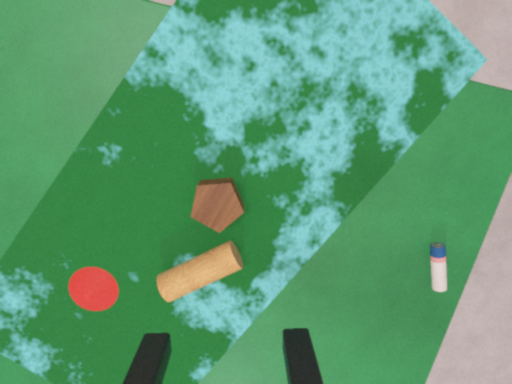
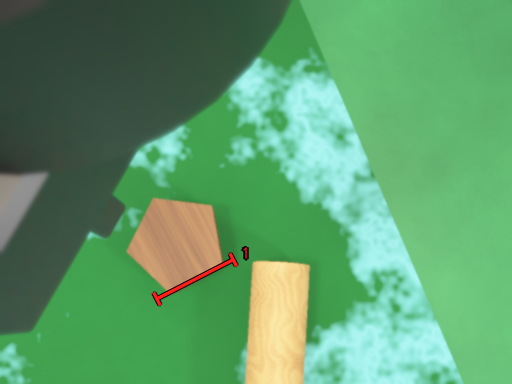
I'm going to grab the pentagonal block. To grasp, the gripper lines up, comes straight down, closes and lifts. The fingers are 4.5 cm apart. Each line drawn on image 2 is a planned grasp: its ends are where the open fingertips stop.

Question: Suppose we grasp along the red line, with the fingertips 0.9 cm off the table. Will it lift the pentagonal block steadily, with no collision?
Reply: Yes.

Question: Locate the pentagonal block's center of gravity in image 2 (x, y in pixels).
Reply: (178, 244)
